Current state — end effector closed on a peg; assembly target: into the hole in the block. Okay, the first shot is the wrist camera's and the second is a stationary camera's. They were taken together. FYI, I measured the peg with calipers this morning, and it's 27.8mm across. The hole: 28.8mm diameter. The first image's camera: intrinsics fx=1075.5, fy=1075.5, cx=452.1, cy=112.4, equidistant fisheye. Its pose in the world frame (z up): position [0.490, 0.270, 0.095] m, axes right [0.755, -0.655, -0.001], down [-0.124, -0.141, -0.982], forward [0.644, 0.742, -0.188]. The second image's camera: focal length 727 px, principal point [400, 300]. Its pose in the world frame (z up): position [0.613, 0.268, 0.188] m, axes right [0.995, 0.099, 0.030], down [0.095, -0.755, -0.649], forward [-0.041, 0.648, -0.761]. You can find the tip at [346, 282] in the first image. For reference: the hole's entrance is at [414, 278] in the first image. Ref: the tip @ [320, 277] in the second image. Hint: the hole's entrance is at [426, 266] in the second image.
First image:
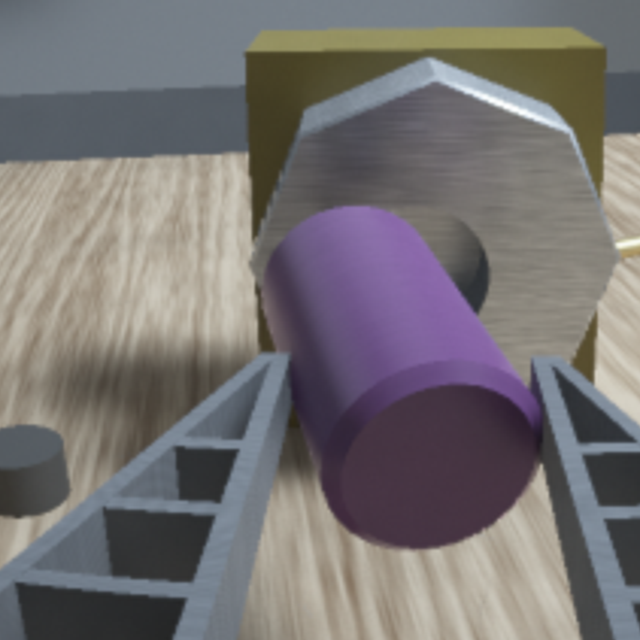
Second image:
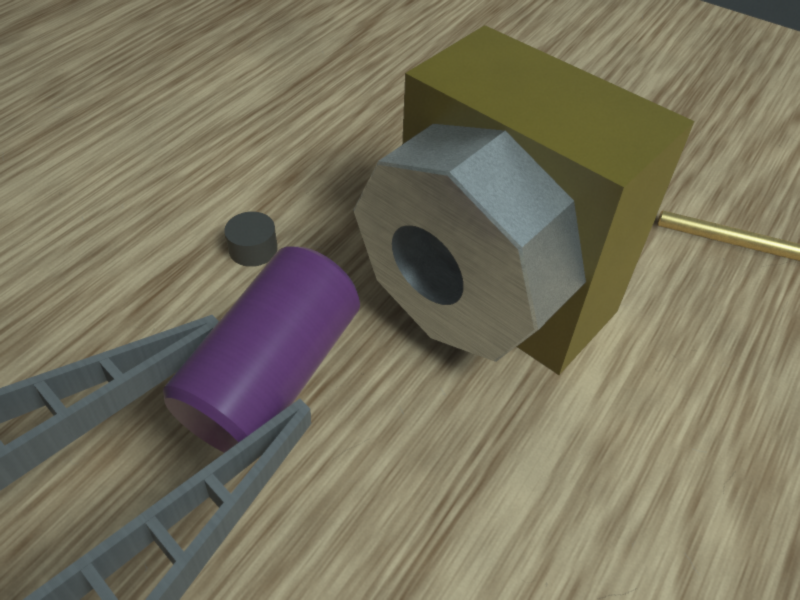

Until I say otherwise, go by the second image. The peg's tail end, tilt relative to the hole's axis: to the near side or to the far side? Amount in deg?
1° to the near side
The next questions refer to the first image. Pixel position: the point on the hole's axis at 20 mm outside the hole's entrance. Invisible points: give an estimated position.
[420, 317]
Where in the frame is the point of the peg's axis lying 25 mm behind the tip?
[384, 359]
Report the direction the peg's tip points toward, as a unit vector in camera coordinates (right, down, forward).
[-0.30, -0.28, 0.91]
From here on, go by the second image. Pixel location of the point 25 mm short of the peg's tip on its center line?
[269, 345]
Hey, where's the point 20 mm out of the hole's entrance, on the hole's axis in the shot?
[382, 302]
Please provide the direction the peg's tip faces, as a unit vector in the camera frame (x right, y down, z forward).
[0.49, -0.72, 0.49]
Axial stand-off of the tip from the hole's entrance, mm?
32.0 mm
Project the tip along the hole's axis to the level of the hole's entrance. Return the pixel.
[397, 220]
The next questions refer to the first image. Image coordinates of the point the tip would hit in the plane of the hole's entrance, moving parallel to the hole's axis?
[347, 224]
